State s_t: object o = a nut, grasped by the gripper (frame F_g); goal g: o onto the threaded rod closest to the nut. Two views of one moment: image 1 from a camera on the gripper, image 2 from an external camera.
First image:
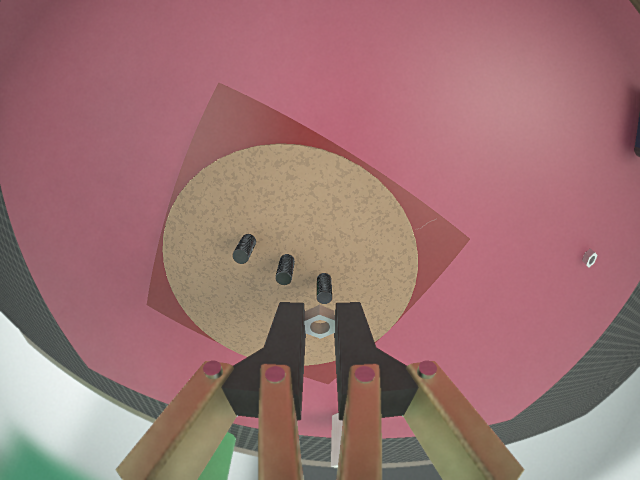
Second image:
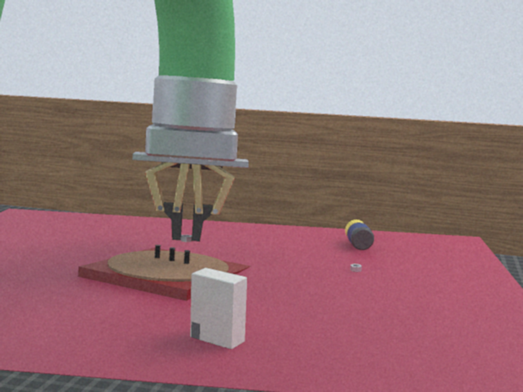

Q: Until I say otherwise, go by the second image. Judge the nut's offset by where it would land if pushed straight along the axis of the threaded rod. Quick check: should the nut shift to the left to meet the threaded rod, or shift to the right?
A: It should shift to the right.
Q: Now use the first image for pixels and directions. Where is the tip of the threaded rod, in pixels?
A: (324, 298)
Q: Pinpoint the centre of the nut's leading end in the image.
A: (319, 316)
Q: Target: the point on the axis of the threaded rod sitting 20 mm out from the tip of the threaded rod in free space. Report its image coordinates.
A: (325, 339)
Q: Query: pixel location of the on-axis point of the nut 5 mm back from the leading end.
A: (319, 327)
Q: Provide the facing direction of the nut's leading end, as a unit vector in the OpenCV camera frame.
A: [0.00, -0.44, 0.90]
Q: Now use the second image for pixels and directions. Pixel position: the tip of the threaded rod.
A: (187, 250)
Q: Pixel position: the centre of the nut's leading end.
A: (186, 241)
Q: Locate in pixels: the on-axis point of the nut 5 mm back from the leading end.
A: (186, 235)
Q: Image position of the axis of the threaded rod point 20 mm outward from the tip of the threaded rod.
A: (188, 229)
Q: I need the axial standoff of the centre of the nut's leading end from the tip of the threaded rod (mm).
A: 9.0
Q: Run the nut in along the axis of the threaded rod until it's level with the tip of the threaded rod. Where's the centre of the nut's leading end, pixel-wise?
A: (185, 250)
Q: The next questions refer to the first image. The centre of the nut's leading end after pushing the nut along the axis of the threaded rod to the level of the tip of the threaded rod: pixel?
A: (319, 299)
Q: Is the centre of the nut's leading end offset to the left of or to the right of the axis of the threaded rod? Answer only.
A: left
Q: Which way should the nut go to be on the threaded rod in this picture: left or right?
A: right
